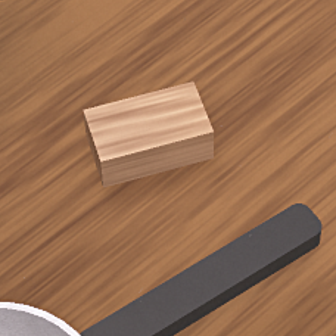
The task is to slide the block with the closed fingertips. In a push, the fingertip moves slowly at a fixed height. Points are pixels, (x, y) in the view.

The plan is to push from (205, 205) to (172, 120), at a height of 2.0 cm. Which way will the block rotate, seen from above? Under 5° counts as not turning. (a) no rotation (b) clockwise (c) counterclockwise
c

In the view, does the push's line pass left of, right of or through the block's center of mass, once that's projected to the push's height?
Right of it

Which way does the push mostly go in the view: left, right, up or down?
up
